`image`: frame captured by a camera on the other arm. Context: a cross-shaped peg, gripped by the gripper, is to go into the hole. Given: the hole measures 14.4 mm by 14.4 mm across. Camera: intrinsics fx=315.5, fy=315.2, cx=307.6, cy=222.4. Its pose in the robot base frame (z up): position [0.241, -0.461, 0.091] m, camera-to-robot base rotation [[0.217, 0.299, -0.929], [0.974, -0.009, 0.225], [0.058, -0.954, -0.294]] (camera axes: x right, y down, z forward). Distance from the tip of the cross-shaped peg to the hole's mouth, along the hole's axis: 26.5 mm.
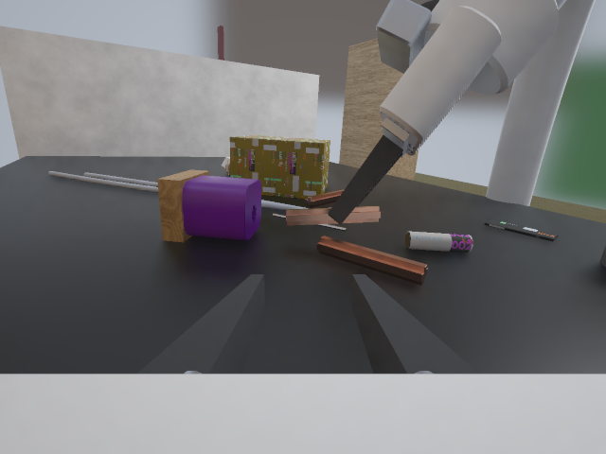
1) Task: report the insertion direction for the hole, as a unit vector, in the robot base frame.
[-0.32, -0.95, 0.00]
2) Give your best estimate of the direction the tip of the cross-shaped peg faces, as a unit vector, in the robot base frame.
[-0.13, -0.99, -0.07]
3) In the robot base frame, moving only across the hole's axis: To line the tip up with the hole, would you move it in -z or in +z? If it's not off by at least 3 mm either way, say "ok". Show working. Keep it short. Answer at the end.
Move down in the image ≈ -0.7 mm, along [0.27, -0.09, -0.96]
Move away from the camera ≈ -1.1 mm, along [-0.91, 0.30, -0.28]
z: -0.7 × -0.96 + -1.1 × -0.28 = 1.0 mm
=> ok
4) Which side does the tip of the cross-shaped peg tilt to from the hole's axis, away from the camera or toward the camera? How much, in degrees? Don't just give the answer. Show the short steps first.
If it were straight, the cross-shaped peg would be seen about 81° from end-on
It's seen about 90° from end-on
Its rear end leans 90 - 81 = 9° away from the camera, so its tip points toward the camera
=> Toward, 9°
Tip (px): (286, 217)
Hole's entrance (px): (254, 213)
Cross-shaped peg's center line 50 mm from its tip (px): (346, 215)
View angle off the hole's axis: 76°
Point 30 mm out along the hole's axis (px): (290, 216)
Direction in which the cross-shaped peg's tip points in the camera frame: [-1.00, 0.04, -0.08]
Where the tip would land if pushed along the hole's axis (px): (254, 214)
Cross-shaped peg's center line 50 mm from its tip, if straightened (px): (347, 222)
